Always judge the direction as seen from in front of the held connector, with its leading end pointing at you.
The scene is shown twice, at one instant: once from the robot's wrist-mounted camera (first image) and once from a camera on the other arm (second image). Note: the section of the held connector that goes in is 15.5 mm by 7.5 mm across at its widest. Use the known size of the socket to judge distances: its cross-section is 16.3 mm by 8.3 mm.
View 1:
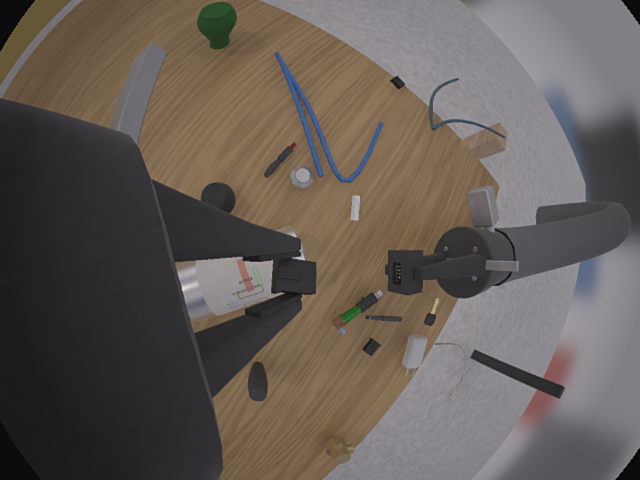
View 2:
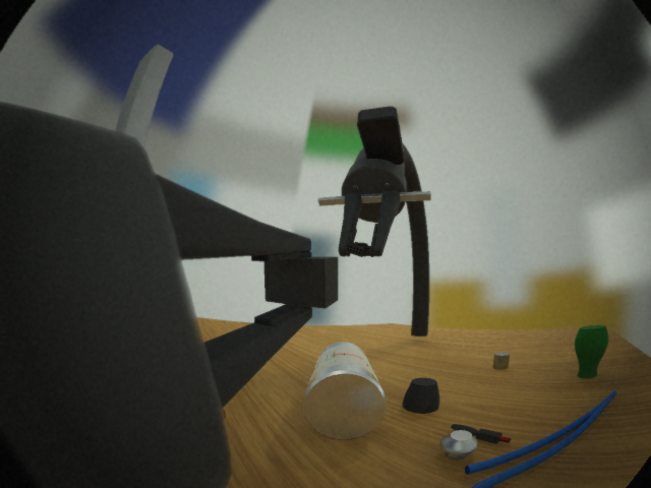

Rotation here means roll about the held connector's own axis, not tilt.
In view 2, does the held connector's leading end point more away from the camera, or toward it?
Toward
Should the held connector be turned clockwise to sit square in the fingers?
No
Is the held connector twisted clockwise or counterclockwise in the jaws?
Clockwise
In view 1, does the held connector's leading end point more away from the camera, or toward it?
Away
